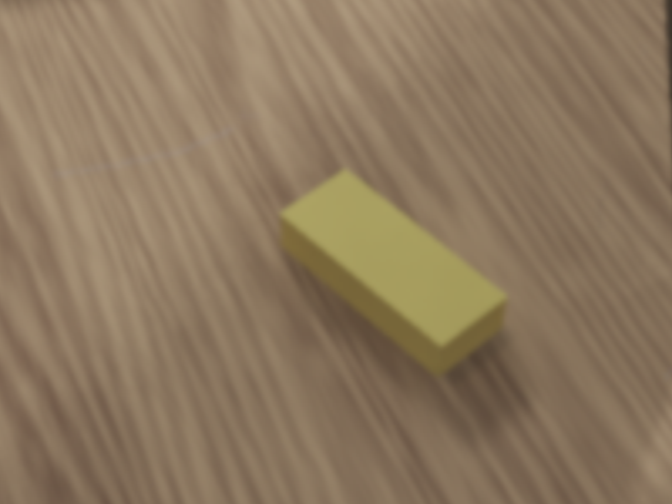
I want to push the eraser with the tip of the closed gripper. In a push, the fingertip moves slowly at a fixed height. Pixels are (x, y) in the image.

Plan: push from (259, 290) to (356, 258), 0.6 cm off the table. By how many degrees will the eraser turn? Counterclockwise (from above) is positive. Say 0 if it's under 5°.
-22

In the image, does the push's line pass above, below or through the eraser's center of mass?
Above it

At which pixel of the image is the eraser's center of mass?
(390, 270)

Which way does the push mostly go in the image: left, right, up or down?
right
